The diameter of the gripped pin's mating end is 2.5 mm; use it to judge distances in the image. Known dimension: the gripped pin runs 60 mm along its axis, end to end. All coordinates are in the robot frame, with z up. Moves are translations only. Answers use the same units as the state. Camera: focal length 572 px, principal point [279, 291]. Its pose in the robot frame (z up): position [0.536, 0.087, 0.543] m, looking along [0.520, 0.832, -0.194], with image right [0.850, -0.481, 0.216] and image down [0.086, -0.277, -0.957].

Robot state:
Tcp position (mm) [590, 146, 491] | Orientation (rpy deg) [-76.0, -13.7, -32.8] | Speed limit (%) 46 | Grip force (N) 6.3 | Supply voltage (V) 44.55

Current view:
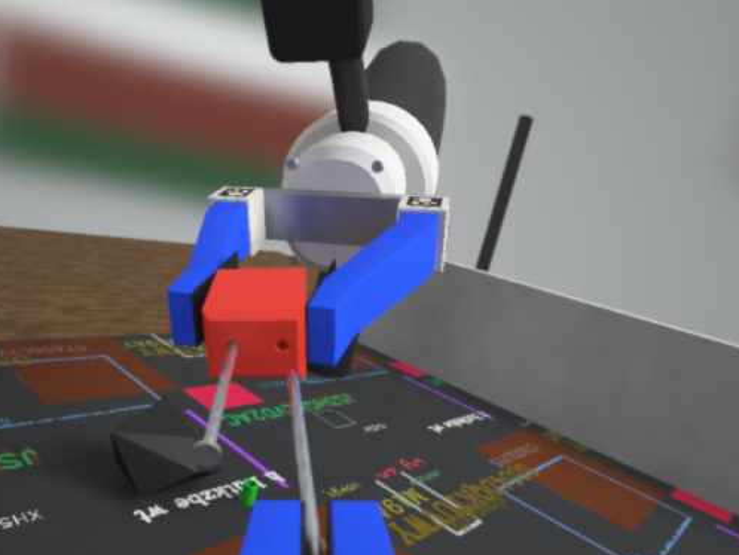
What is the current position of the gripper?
[590, 146, 491]
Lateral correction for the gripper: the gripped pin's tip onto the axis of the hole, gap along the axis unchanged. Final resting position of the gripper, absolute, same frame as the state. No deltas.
[588, 147, 490]
